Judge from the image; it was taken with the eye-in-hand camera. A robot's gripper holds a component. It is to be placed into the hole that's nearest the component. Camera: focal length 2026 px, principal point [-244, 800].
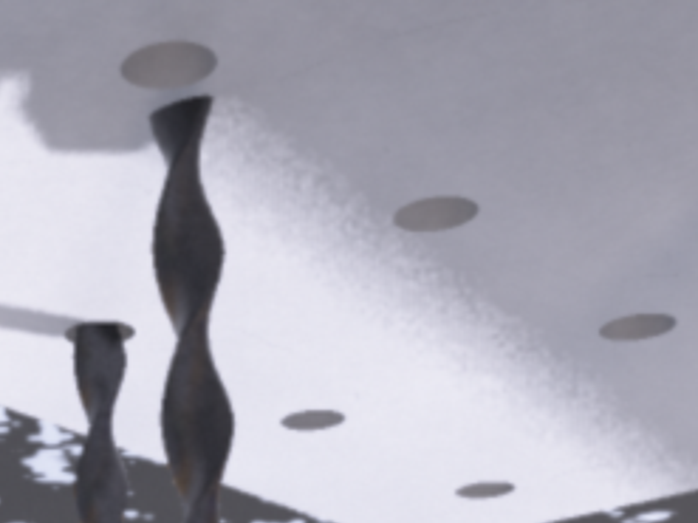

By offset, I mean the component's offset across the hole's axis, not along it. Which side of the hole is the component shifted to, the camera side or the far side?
The far side, 1.8 mm.

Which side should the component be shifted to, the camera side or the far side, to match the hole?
The camera side, 1.8 mm.

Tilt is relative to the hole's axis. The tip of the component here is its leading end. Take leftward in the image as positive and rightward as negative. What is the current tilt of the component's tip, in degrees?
2°

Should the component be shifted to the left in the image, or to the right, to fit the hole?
It should be shifted to the left.

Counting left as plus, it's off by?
-0.6 mm
